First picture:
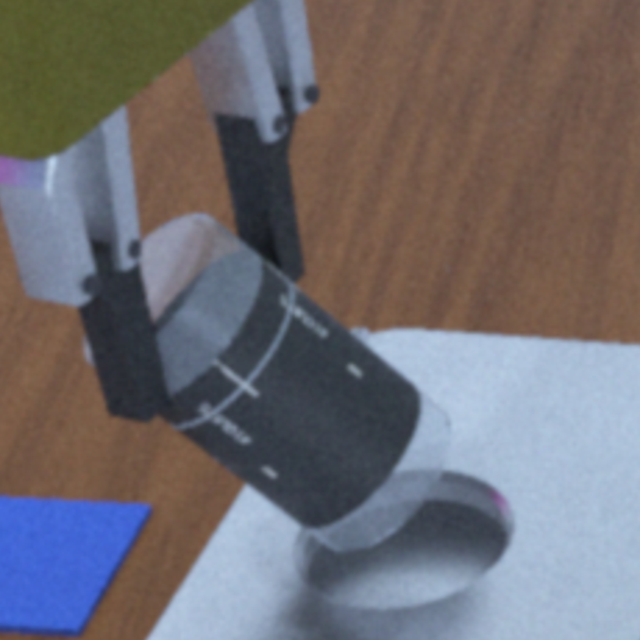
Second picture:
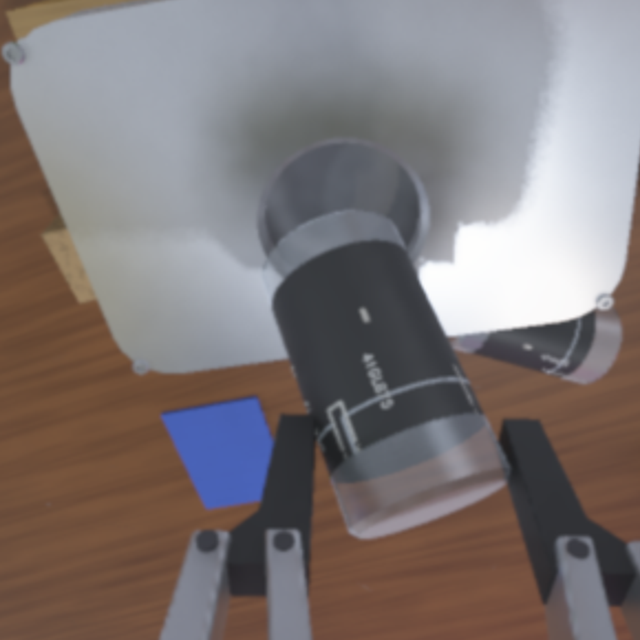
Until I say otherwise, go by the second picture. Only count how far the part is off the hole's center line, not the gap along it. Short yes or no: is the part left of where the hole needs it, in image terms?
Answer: Yes
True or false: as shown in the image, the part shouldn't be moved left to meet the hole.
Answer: True
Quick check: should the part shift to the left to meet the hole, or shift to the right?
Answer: It should shift to the right.
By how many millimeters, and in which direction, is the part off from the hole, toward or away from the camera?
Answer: 3.6 mm away from the camera
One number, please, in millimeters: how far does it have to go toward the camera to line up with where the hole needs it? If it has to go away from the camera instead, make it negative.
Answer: +3.6 mm
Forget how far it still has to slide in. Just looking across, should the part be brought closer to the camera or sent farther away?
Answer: closer
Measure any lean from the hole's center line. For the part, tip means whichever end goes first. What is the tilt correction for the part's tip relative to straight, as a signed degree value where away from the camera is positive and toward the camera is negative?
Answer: +31°
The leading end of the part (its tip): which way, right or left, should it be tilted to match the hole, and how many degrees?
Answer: Right, 16°
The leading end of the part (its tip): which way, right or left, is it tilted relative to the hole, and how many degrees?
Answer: Left, 16°
